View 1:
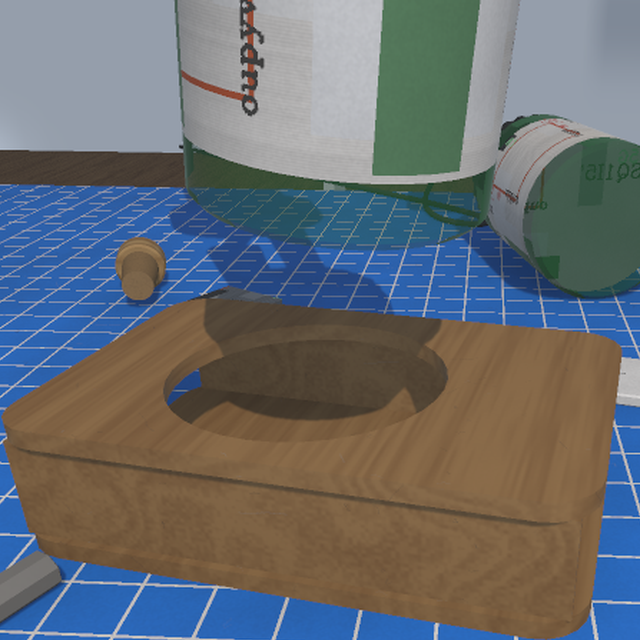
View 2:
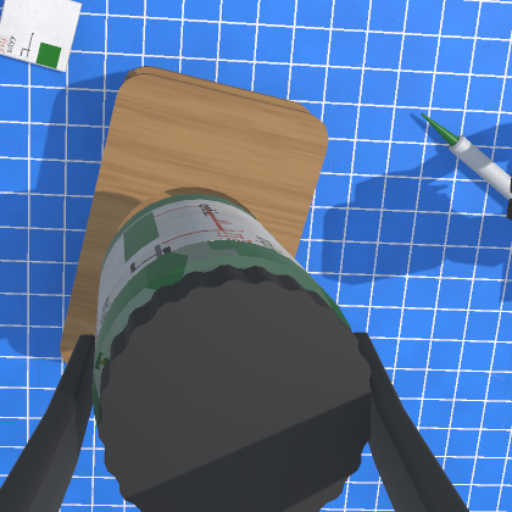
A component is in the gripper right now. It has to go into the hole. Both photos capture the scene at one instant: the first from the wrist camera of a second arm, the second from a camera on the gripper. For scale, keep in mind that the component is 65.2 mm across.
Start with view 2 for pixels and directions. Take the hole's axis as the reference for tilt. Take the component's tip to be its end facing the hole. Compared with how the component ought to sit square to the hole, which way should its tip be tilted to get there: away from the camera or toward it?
Toward it
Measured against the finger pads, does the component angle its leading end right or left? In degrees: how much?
left, 8 degrees
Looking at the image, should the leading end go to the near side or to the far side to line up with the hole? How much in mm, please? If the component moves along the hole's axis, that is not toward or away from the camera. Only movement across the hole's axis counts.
far side, 10.1 mm
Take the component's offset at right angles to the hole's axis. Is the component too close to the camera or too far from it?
Too close
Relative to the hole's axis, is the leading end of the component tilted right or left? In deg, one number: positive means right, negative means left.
-5
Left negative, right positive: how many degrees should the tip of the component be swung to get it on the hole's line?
5°
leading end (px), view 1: (341, 199)
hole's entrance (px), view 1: (308, 374)
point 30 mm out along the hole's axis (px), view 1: (299, 253)
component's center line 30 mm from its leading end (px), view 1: (347, 51)
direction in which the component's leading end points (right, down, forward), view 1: [-0.12, 0.84, 0.54]
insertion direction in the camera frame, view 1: [-0.01, 0.88, 0.47]
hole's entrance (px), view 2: (190, 264)
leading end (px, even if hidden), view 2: (191, 282)
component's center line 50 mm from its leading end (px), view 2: (209, 332)
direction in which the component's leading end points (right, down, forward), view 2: [-0.13, -0.12, 0.98]
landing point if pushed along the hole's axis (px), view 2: (188, 242)
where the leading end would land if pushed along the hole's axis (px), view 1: (350, 373)
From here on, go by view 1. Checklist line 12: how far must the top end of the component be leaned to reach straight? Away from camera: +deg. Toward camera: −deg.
5°
